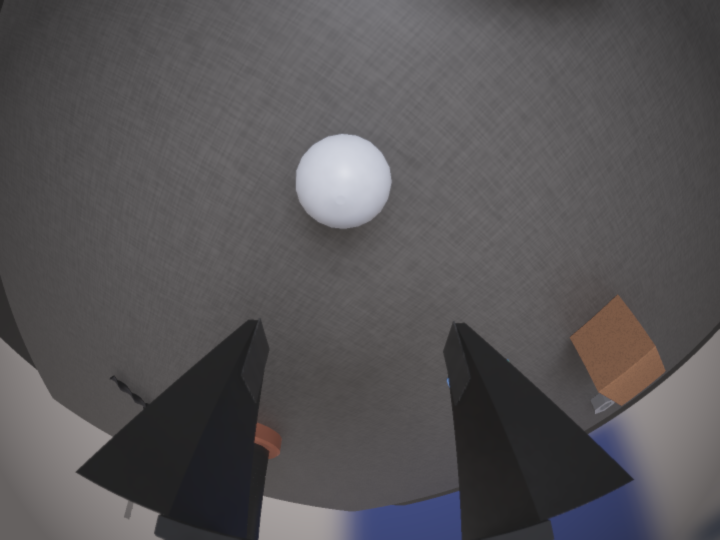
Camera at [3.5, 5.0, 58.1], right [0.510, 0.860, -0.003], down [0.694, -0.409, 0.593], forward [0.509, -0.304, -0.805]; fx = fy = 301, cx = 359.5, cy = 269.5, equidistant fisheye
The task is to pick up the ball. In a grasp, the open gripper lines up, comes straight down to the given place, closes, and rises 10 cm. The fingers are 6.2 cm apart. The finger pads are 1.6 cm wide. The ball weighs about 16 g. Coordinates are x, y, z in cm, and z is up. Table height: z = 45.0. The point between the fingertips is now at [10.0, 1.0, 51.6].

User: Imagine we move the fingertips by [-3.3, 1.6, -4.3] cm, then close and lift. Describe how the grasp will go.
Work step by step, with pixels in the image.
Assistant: Open fingertips: [269, 183] and [429, 185]
Their height above the table: 2.2 cm
Way in: clear.
The fingers overlap it by 1.5 cm from their tips.
Width at the pads: 3.5 cm
Once gripped, the pads press on it about 10° from head-on.
Weight: about 16 g
Center of mass: [343, 181], 0.1 cm horizontally from the middle of where it's gripped
The pads can hold that.
Answer: It's held firmly, and lifts cleanly.

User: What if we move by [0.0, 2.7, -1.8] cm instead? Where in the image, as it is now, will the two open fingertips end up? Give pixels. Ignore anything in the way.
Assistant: [333, 270] and [501, 273]

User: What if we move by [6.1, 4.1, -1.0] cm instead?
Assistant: [438, 365] and [553, 355]

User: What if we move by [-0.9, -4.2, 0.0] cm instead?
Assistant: [181, 349] and [329, 362]

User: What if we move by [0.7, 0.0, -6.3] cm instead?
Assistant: [304, 248] and [425, 250]

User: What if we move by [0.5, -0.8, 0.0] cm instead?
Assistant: [258, 348] and [430, 352]

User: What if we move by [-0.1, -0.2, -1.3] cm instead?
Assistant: [267, 308] and [435, 311]

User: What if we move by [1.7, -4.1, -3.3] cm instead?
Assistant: [245, 330] and [366, 335]

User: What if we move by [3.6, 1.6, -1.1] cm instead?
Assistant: [359, 352] and [499, 348]
